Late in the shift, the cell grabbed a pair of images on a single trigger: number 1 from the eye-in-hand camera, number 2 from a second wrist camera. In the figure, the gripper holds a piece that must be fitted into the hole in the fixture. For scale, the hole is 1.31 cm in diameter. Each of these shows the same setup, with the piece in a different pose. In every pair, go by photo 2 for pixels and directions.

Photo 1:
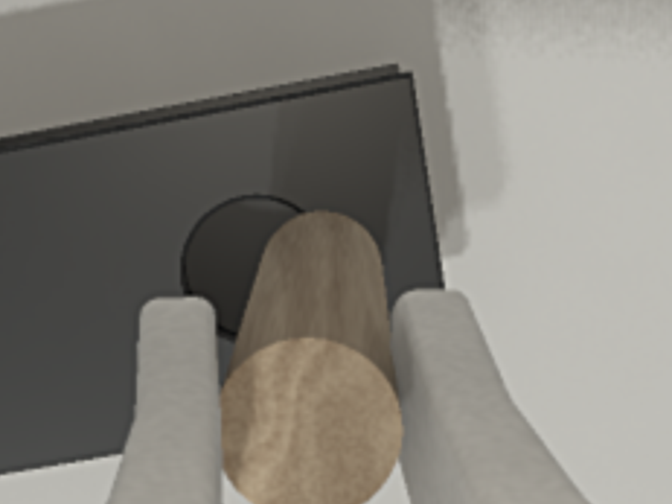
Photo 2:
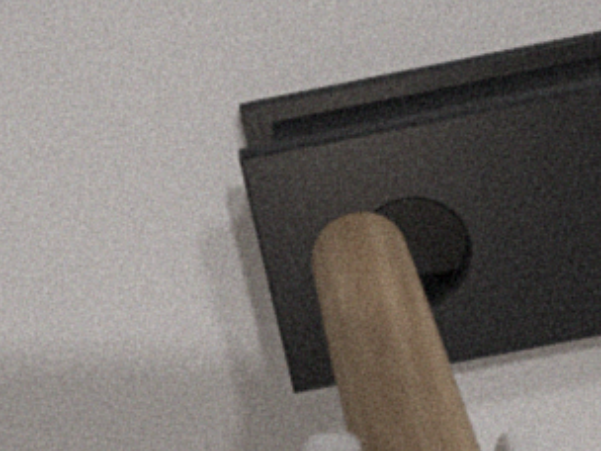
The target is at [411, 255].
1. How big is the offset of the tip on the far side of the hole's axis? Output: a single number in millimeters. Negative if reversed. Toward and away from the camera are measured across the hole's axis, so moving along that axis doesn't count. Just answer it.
-1.2

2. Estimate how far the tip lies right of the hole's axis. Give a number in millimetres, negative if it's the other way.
-5.9
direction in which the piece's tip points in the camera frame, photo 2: [-0.11, -0.58, 0.80]

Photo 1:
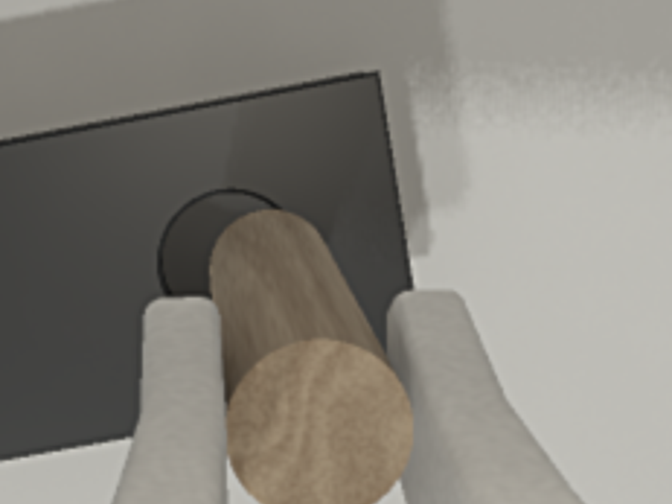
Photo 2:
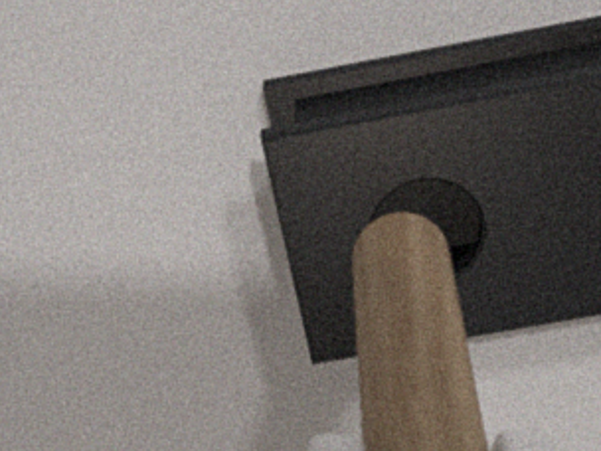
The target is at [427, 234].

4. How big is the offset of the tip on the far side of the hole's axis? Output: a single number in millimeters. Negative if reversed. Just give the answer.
-0.6

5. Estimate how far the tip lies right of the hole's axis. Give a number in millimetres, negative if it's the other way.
-3.5
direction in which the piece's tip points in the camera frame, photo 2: [-0.02, -0.59, 0.81]

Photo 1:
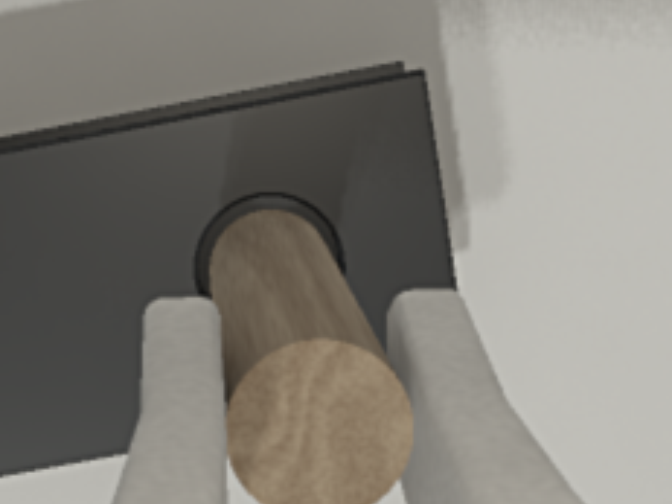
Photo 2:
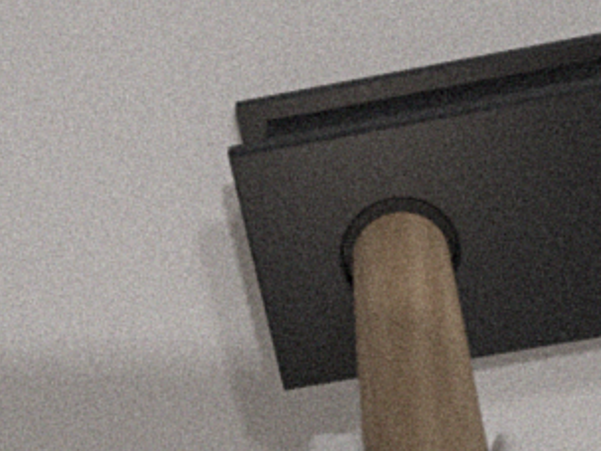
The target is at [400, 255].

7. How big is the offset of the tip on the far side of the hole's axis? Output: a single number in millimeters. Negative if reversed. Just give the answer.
0.0

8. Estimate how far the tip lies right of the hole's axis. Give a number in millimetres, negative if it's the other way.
0.0
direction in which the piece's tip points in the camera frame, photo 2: [-0.02, -0.59, 0.81]

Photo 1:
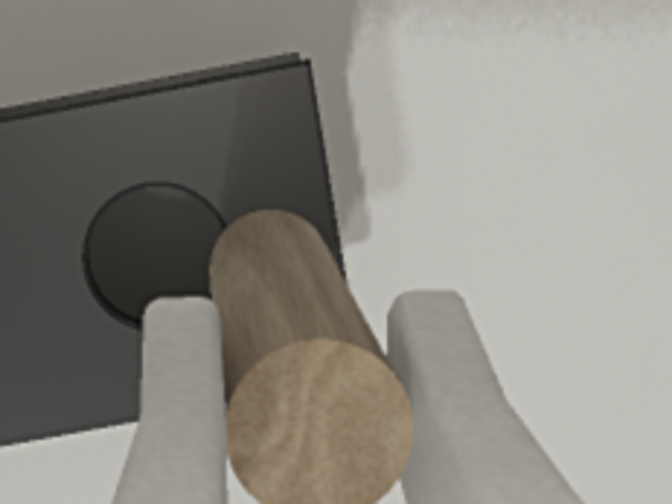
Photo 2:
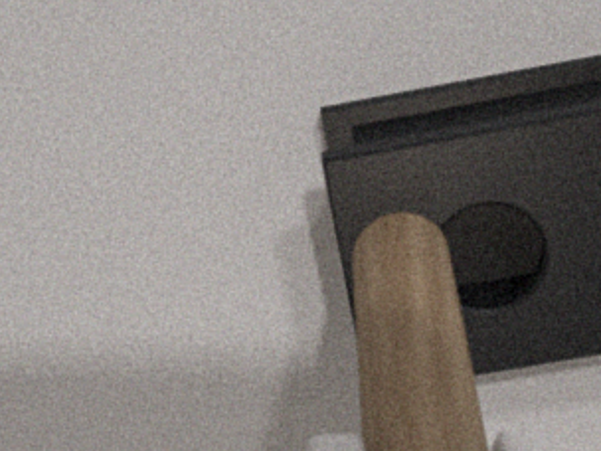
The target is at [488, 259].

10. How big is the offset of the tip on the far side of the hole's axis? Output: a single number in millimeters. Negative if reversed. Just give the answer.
-3.1

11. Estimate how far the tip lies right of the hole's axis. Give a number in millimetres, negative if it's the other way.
-9.8
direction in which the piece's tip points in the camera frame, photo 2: [-0.02, -0.59, 0.81]

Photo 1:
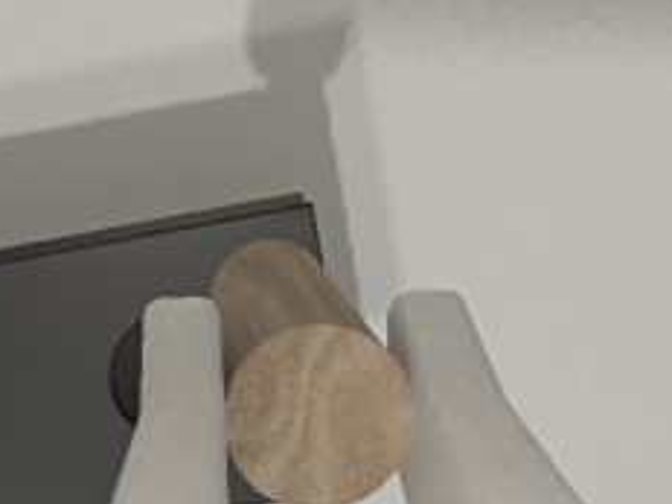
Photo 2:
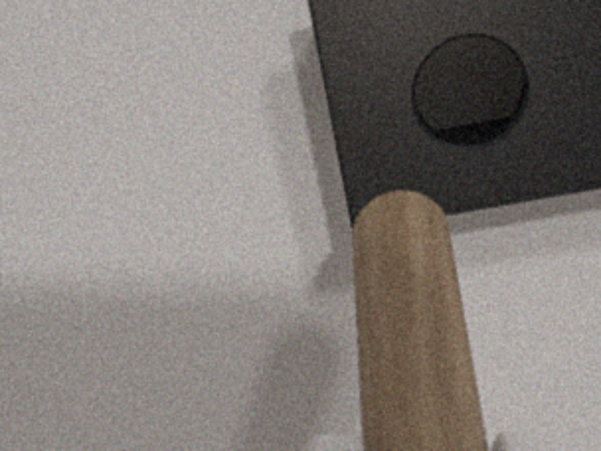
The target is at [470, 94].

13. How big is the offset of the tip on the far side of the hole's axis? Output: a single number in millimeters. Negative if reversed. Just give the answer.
7.9

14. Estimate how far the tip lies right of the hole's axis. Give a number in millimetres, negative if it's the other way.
-10.7
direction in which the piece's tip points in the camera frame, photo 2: [-0.02, -0.63, 0.77]
